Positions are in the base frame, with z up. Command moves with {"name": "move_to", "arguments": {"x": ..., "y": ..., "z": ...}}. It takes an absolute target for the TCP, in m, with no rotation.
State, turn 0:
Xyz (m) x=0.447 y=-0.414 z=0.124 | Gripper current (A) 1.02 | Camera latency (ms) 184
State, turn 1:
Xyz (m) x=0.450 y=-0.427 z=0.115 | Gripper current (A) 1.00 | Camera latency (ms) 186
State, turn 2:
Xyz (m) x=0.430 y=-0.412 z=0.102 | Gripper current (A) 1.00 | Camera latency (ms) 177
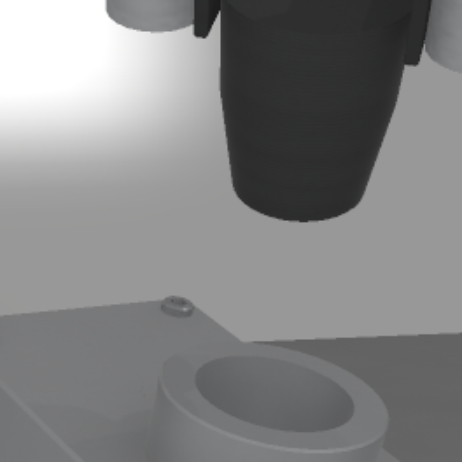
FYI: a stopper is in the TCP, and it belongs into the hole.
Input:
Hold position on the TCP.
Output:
{"name": "move_to", "arguments": {"x": 0.430, "y": -0.412, "z": 0.102}}

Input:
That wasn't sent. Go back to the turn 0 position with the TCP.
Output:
{"name": "move_to", "arguments": {"x": 0.447, "y": -0.414, "z": 0.124}}
